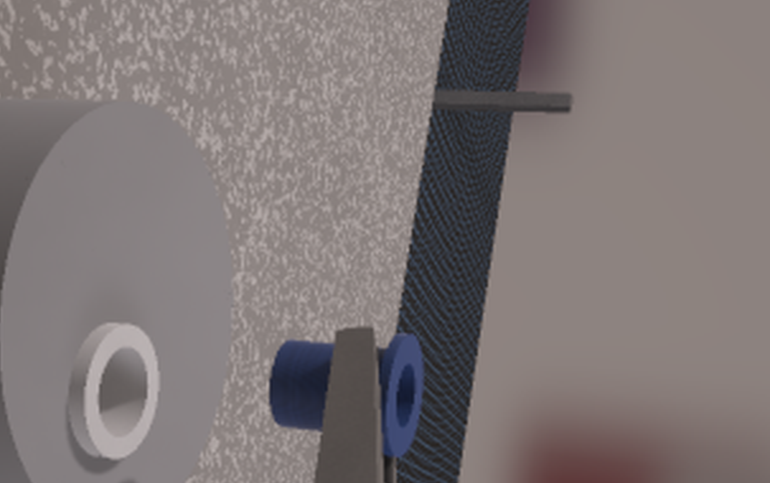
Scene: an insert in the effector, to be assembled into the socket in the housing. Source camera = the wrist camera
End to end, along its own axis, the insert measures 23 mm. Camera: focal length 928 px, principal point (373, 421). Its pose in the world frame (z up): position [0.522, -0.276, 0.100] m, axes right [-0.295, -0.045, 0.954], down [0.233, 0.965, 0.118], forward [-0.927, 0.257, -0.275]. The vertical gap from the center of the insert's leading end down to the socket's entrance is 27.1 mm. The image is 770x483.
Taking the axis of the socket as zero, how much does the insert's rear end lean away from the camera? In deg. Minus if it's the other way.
-2

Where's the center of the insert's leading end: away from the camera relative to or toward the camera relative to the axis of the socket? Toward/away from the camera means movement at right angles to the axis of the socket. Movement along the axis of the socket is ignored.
Away

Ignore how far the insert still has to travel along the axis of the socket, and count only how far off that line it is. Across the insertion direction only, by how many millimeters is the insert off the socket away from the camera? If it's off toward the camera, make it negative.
+11 mm

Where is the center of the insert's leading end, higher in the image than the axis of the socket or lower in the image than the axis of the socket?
Higher

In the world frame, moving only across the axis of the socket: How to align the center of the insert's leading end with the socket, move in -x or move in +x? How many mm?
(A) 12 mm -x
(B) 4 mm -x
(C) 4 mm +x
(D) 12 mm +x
D

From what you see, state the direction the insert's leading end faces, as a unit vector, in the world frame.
[-0.03, 0.02, -1.00]

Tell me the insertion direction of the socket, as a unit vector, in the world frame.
[0.00, 0.00, -1.00]

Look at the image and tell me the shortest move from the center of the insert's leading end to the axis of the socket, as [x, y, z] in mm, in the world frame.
[12.2, 2.1, 0.0]

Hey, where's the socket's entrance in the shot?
(124, 392)

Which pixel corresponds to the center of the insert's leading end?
(287, 383)

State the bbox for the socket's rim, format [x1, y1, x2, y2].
[98, 346, 147, 436]

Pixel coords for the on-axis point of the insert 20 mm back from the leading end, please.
(389, 394)

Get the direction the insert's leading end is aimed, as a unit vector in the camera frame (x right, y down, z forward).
[-0.94, -0.11, 0.31]

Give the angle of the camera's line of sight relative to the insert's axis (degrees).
67 degrees

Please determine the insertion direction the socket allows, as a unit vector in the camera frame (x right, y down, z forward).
[-0.95, -0.12, 0.27]

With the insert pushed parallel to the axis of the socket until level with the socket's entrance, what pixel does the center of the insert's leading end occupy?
(158, 368)
